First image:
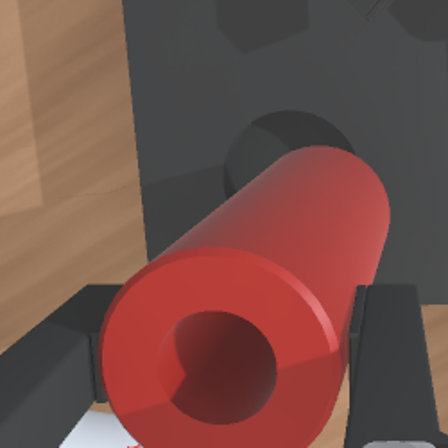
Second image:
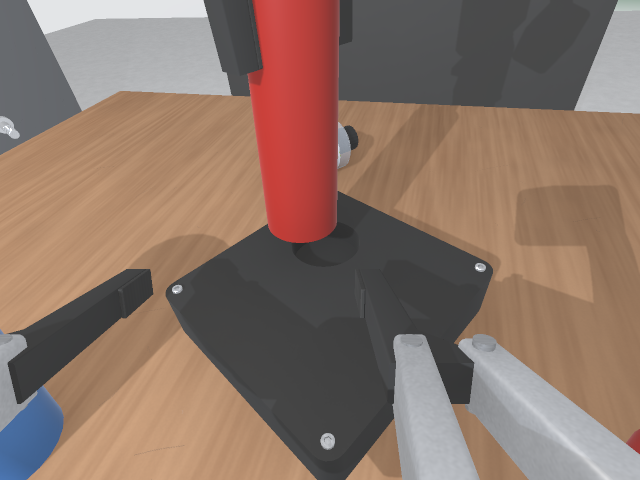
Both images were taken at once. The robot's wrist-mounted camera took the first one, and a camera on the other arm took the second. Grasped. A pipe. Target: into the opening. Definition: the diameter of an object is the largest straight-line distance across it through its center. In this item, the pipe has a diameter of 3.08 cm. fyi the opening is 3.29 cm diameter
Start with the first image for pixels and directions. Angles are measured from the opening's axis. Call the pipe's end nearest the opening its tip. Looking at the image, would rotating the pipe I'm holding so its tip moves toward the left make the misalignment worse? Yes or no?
No
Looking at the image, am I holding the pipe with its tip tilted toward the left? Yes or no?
No
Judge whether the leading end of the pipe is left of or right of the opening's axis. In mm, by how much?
right, 8 mm
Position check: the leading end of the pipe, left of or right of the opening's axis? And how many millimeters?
right, 8 mm
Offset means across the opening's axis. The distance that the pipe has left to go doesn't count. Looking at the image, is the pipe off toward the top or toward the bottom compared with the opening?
It's off toward the bottom of the image.
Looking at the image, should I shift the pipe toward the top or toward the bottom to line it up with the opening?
Shift it toward the top of the image.
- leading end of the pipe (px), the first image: x=321, y=214
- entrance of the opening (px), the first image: x=291, y=179
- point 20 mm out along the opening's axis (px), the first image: x=280, y=195
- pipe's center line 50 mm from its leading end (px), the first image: x=278, y=277
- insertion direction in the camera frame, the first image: [-0.01, -0.22, 0.98]
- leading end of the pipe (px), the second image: x=302, y=221
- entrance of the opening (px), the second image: x=325, y=242
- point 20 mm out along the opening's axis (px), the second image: x=323, y=208
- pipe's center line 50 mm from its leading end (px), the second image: x=295, y=108
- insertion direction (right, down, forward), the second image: [0.06, 0.75, 0.66]
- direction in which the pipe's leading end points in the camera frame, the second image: [0.02, 0.78, 0.63]
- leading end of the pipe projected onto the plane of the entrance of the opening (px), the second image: x=305, y=245
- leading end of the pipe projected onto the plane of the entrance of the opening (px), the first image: x=326, y=200
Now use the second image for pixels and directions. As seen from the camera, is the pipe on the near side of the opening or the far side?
near
